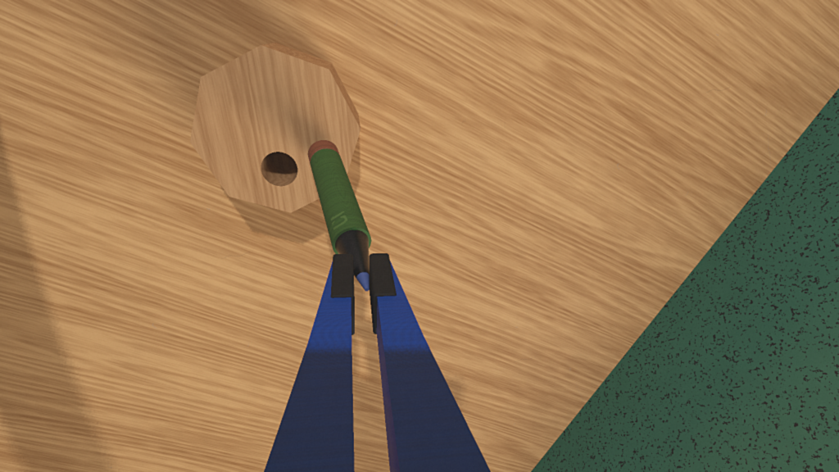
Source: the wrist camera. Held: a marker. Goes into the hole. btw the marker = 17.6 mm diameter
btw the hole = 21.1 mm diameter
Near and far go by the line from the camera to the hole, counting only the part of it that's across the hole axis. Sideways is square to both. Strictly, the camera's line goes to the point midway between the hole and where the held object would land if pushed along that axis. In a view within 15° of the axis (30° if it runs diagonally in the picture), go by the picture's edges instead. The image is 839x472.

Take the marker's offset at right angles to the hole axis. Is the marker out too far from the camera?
No

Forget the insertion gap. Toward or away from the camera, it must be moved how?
Away from the camera

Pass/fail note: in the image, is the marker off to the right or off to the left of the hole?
Off to the right

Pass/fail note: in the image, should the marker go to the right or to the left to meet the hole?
To the left

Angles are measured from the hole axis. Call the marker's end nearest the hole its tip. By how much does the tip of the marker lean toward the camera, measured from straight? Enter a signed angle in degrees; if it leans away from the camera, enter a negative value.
9°

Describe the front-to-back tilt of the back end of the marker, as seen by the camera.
Leaning away from the camera
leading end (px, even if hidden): (322, 153)
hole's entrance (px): (279, 169)
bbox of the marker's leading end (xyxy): [309, 140, 336, 164]
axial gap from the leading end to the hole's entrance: 5 mm
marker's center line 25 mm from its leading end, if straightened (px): (320, 164)
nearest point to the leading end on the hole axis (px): (278, 171)
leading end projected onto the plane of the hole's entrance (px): (323, 151)
